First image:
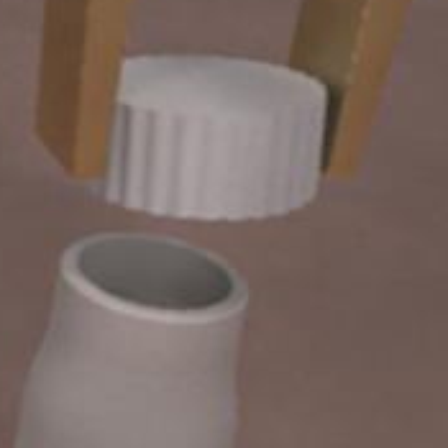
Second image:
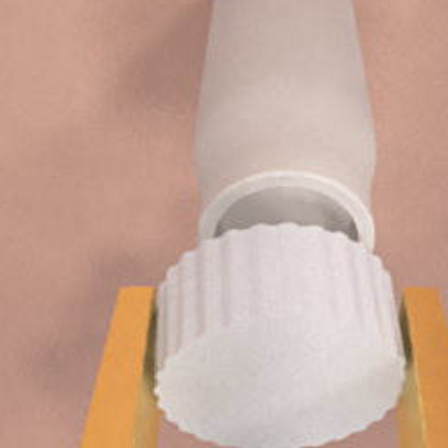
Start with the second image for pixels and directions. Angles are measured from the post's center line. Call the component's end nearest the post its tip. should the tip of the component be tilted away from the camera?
yes

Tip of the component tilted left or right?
Left

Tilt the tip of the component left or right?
Right

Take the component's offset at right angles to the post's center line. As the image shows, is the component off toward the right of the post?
No

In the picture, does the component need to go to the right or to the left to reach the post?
It needs to go to the right.

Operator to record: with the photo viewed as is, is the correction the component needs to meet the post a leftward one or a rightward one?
Rightward

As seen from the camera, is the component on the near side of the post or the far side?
near
